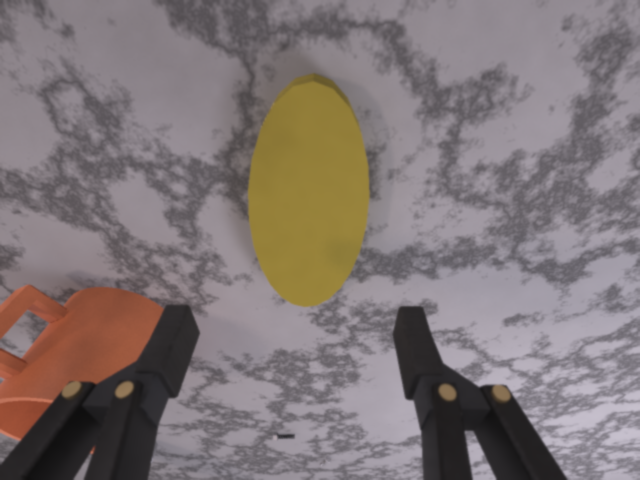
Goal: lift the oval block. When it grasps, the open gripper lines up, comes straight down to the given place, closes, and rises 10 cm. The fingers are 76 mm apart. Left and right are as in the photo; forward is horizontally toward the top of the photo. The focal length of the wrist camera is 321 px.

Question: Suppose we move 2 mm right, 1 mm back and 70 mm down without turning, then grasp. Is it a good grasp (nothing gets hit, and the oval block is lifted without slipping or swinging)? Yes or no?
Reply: Yes

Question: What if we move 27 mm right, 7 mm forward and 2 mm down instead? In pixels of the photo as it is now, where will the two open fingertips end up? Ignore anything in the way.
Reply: [266, 304] and [470, 306]

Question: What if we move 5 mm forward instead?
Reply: [192, 310] and [397, 312]

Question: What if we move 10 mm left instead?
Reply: [168, 319] and [368, 320]

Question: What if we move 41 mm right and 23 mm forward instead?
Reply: [300, 278] and [526, 279]

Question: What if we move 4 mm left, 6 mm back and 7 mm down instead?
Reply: [194, 314] and [379, 315]

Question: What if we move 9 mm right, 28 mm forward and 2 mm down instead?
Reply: [202, 261] and [432, 262]

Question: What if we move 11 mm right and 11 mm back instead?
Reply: [229, 336] and [418, 338]
